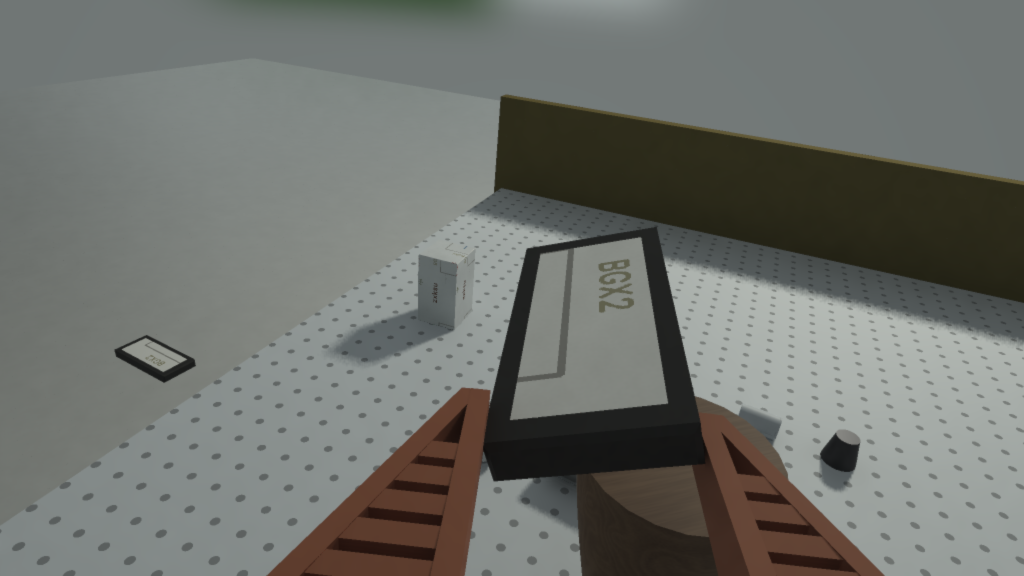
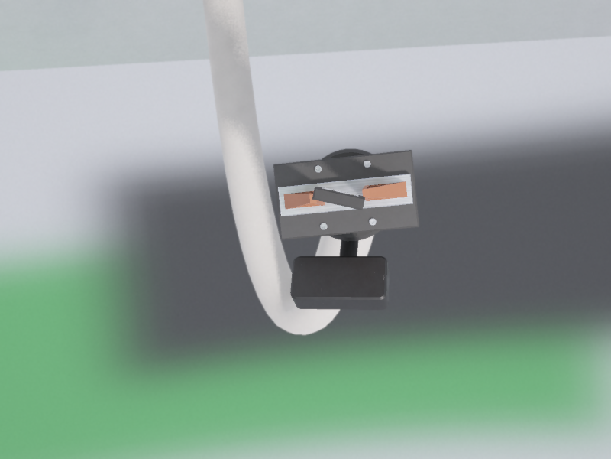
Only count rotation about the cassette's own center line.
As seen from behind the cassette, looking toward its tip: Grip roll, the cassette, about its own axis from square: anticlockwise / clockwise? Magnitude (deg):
anticlockwise, 18.0°
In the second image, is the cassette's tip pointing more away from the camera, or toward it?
toward
